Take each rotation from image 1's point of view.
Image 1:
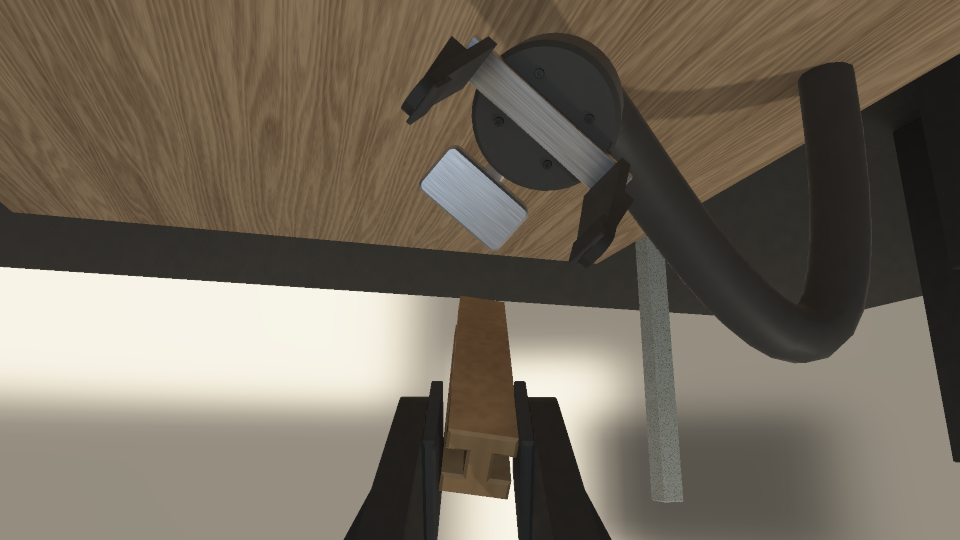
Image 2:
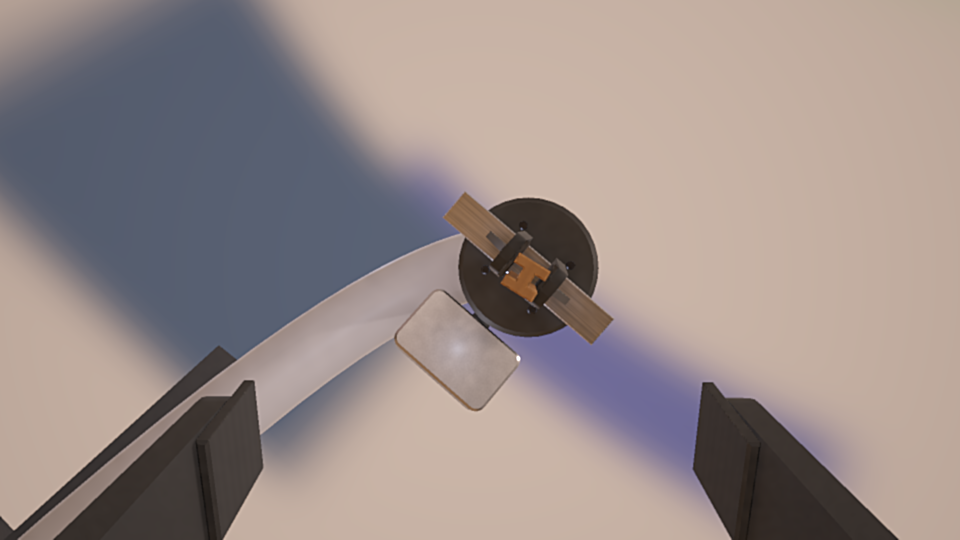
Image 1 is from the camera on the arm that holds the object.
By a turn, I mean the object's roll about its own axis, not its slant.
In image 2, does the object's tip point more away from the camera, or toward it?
toward

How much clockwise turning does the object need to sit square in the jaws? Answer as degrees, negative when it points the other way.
-8.7
